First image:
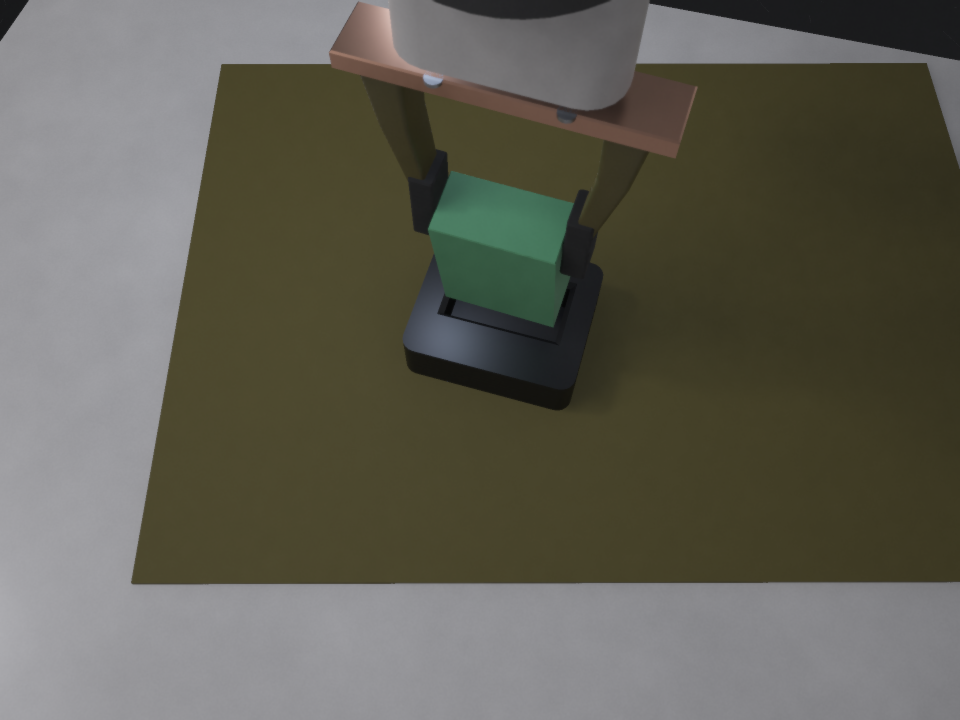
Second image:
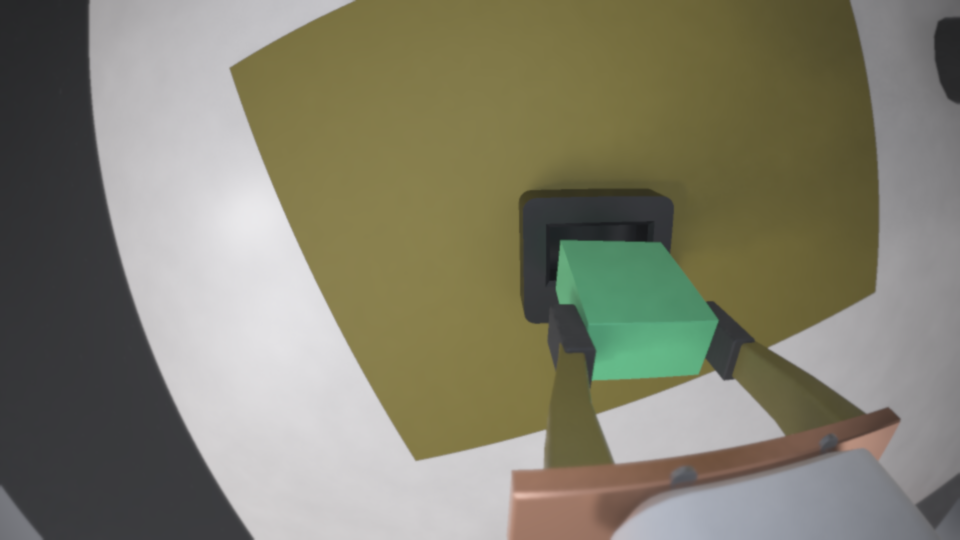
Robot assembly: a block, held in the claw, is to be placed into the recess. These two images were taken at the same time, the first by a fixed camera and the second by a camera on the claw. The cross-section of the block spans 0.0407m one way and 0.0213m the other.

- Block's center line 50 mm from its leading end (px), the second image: (646, 346)
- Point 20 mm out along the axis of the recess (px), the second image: (614, 271)
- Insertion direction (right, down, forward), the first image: [0.00, 0.45, 0.89]
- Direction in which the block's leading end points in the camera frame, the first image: [0.07, 0.32, 0.94]
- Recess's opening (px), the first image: (507, 298)
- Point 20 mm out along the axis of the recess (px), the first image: (509, 269)
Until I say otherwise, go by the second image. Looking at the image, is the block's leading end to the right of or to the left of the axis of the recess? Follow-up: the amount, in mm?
Right, 0.3 mm
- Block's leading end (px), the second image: (608, 265)
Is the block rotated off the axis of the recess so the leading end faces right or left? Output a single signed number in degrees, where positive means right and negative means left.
+1.2
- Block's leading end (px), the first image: (508, 285)
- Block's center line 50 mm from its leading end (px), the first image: (502, 220)
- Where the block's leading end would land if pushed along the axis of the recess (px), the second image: (601, 256)
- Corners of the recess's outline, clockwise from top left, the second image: (550, 228), (650, 225), (645, 277), (550, 282)
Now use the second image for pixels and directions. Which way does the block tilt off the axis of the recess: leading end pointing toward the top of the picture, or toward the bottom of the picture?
Up
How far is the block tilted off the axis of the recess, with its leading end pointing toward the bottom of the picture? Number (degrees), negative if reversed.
-8.6
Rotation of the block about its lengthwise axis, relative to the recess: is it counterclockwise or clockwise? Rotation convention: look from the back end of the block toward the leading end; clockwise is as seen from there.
Clockwise
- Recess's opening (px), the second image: (600, 254)
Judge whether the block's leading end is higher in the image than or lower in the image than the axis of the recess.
Lower
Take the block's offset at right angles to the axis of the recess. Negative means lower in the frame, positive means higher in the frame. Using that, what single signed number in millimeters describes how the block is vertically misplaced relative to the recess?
-1.1 mm
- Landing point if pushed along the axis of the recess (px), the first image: (507, 301)
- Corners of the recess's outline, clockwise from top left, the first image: (462, 259), (570, 286), (555, 339), (443, 310)
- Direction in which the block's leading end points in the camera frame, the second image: [0.02, -0.49, 0.87]
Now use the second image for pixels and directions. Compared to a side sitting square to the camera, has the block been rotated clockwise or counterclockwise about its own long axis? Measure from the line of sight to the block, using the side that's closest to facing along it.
Clockwise
